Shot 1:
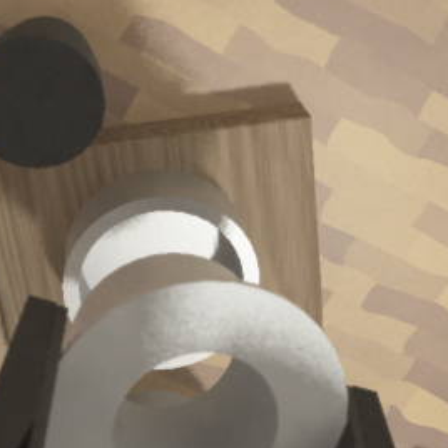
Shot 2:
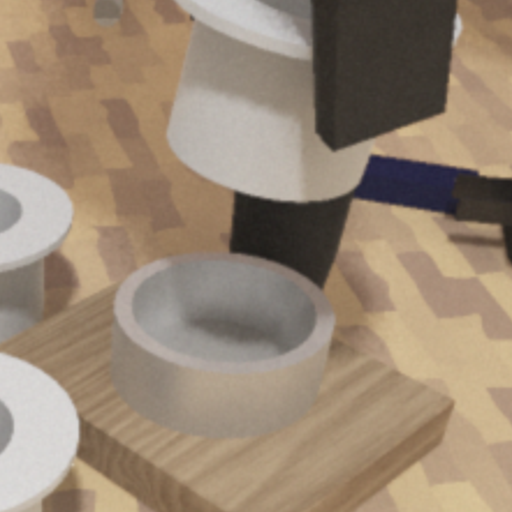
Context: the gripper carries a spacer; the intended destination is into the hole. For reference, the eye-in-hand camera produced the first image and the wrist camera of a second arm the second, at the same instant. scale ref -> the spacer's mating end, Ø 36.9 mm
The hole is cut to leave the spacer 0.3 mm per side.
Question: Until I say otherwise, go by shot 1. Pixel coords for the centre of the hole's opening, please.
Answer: (162, 286)
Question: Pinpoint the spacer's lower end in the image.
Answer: (167, 344)
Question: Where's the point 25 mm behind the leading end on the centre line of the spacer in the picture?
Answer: (192, 416)
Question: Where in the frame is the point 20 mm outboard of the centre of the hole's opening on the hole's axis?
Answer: (168, 335)
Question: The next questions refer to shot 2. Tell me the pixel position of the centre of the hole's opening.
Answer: (223, 308)
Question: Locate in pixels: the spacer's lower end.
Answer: (264, 150)
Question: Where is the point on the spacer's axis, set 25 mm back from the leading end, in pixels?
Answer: (306, 14)
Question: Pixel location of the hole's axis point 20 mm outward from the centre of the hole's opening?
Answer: (236, 220)
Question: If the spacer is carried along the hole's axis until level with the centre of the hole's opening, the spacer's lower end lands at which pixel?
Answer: (240, 296)
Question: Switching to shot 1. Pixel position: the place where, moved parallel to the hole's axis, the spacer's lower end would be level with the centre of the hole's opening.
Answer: (157, 263)
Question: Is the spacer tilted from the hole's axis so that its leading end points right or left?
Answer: Left
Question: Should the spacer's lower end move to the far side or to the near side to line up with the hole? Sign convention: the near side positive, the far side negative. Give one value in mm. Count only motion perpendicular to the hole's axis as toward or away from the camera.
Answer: -5.9
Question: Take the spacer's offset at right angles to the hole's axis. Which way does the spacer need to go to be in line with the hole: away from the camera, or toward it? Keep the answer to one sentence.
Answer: It needs to go away from the camera.
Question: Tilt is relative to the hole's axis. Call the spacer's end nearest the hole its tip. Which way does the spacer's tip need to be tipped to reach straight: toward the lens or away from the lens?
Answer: Toward the lens, by 5°.
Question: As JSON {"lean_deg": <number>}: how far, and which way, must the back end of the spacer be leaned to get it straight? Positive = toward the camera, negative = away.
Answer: {"lean_deg": -5}
